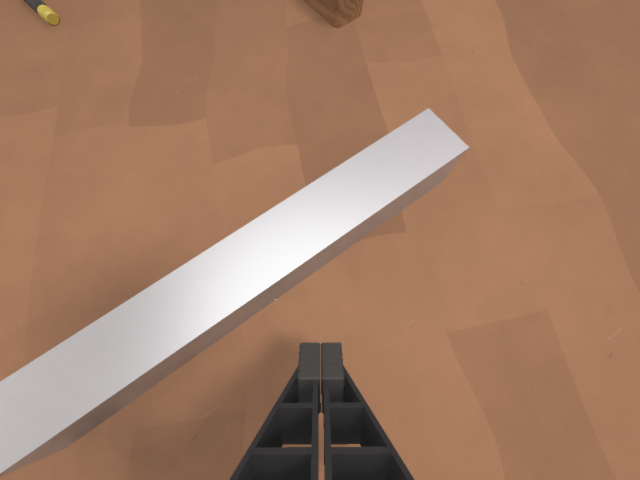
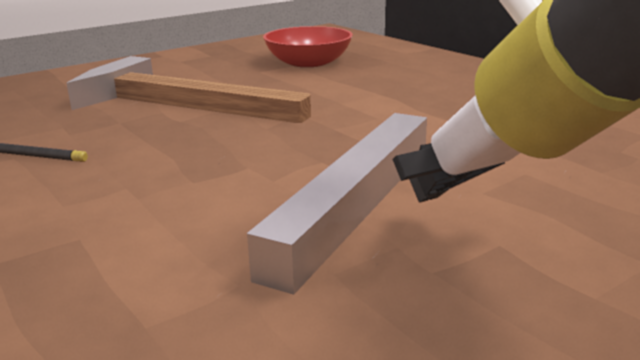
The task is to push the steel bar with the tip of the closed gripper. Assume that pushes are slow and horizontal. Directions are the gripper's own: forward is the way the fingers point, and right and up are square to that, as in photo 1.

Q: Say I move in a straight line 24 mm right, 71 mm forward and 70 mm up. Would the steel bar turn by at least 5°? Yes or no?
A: Yes

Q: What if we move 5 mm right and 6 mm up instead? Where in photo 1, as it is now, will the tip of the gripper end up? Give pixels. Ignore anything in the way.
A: [334, 348]

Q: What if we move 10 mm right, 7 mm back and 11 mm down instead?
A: [349, 396]

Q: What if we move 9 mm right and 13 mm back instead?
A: [348, 391]

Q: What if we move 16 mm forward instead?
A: [320, 329]

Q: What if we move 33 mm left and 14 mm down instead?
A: [239, 384]
